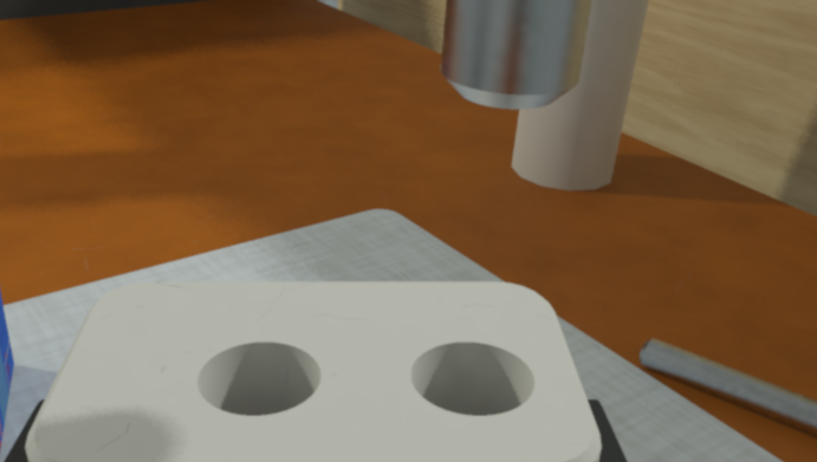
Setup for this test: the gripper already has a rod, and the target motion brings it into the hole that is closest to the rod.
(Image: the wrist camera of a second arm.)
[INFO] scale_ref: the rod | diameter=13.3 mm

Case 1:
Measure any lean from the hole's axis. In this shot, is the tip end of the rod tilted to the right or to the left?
It's tilted to the left.
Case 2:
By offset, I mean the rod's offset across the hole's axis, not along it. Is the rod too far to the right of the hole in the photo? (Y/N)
Y
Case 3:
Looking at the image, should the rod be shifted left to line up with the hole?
Yes
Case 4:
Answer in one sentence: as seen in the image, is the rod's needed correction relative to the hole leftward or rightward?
Its needed correction is leftward.
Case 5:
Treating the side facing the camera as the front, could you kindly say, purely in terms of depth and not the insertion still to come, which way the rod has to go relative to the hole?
Toward the back
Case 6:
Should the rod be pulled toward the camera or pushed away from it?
pushed
